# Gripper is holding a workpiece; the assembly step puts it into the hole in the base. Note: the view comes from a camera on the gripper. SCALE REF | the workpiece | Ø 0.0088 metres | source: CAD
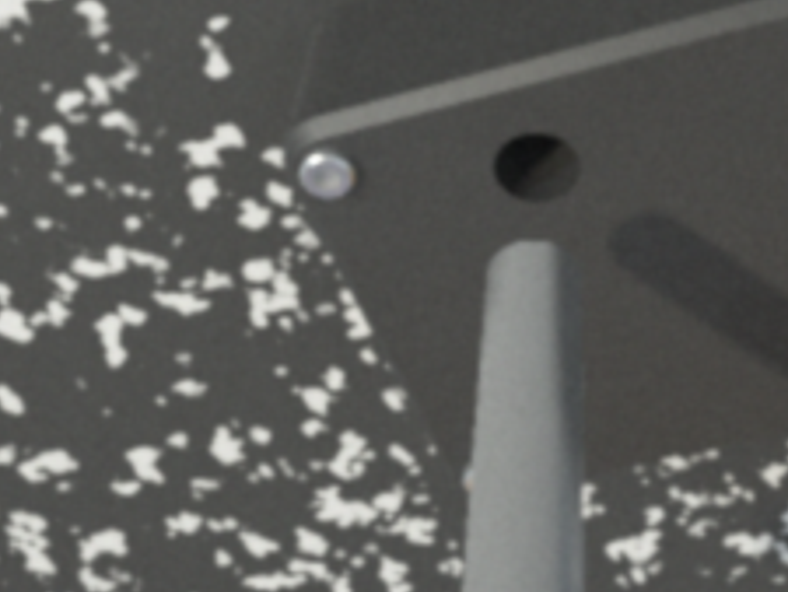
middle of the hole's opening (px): (536, 168)
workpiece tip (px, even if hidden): (534, 270)
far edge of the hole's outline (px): (536, 202)
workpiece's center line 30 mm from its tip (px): (525, 543)
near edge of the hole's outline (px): (537, 132)
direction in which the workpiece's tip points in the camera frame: [0.03, -0.54, 0.84]
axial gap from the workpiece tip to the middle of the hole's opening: 15 mm
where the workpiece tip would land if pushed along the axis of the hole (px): (537, 168)
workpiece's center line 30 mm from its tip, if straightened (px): (527, 542)
